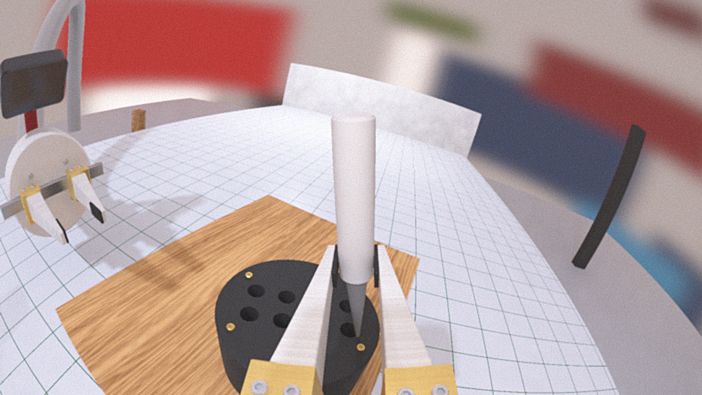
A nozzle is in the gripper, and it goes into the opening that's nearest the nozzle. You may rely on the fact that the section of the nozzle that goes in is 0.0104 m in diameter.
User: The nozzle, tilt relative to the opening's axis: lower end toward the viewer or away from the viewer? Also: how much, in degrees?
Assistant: 7 degrees away

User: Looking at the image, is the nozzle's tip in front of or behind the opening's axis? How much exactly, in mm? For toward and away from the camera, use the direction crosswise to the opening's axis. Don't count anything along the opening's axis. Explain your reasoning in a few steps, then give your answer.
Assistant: Lower end at (357, 335), opening at (349, 329)
Gap along the axis ≈ 1.1 mm
Pushed straight in, it lands at (357, 336)
Its miss has a component of 3.6 px toward the viewer
Scale that way ≈ 1.33 px/mm
Offset = 3.6 / 1.33 = 2.7 mm
=> 2.7 mm in front

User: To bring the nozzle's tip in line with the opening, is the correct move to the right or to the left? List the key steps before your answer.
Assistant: Lower end at (357, 335), opening at (349, 329)
Gap along the axis ≈ 1.1 mm
Pushed straight in, it lands at (357, 336)
Its miss has a component of 9.9 px to the right
Scale that way ≈ 1.79 px/mm
Offset = 9.9 / 1.79 = 5.5 mm
=> left
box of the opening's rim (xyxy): [339, 322, 358, 337]
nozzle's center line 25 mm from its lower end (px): (357, 307)
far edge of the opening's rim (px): (352, 323)
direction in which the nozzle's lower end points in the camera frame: [0.02, 0.89, 0.46]
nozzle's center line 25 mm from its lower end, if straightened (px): (370, 306)
